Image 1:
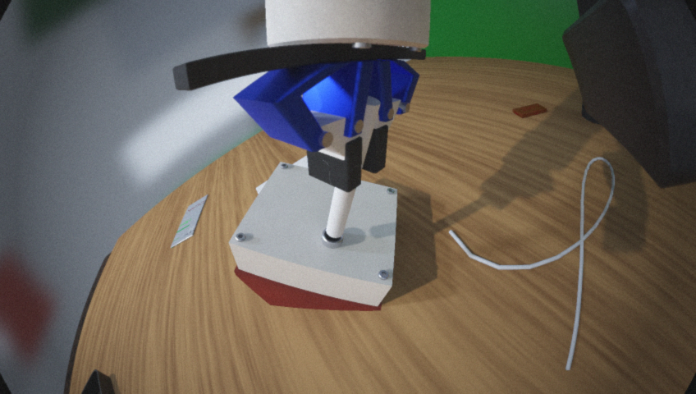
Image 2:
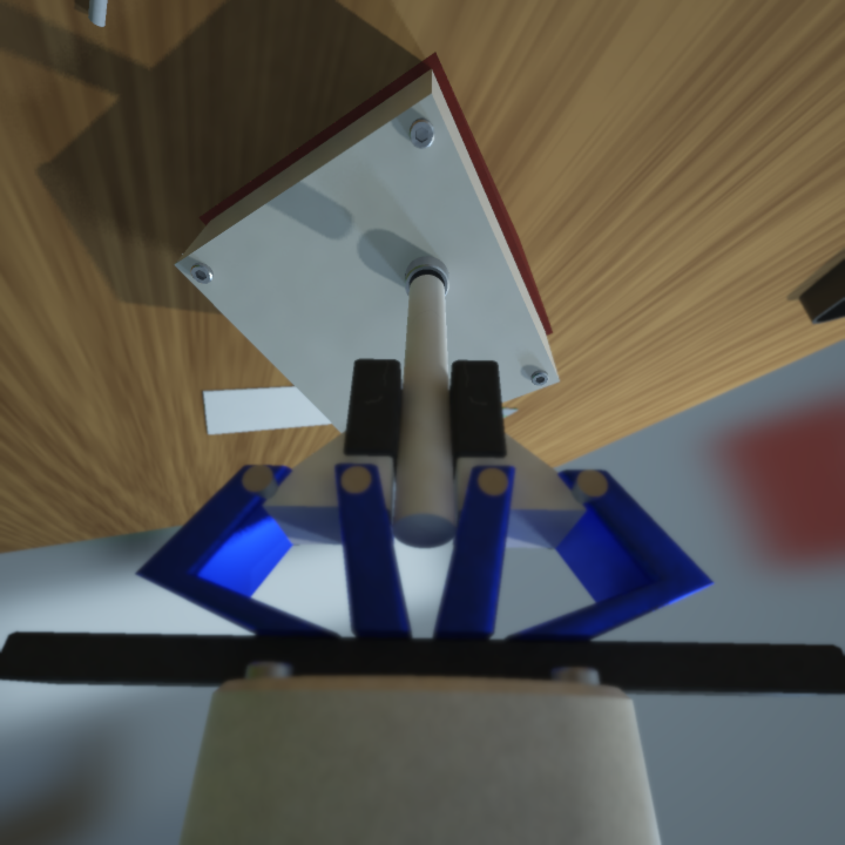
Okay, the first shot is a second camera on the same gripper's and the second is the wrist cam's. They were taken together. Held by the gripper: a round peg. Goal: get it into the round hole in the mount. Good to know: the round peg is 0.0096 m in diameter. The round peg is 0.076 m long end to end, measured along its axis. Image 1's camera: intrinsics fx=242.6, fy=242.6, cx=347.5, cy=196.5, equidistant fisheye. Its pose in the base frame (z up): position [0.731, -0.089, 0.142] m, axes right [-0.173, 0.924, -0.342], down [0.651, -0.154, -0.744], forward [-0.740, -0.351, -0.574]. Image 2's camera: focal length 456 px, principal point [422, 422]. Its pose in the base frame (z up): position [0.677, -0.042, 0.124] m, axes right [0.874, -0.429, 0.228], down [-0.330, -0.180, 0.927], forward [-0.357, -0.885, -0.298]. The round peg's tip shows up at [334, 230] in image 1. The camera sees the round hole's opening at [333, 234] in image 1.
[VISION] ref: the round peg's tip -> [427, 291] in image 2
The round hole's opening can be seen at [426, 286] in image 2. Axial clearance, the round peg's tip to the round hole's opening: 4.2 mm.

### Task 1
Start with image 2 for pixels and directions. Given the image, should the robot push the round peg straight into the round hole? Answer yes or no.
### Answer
No. Swing the round peg's back end 2° away from the camera, pivoting on its tip. Shift the round peg 0.7 mm away from the camera. Then slide it straight in.
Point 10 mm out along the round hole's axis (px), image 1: [335, 223]
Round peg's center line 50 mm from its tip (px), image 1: [353, 157]
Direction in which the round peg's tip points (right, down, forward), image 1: [-0.19, 0.70, 0.69]
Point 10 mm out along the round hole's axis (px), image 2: [426, 305]
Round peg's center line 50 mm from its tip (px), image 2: [425, 416]
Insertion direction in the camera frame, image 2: [0.01, -0.72, 0.70]
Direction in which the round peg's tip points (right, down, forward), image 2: [0.01, -0.69, 0.72]
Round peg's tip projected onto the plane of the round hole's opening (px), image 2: [427, 283]
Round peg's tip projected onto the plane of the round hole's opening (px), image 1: [334, 235]

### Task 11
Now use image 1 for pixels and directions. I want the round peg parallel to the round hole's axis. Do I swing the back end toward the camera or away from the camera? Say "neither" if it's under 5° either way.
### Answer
neither
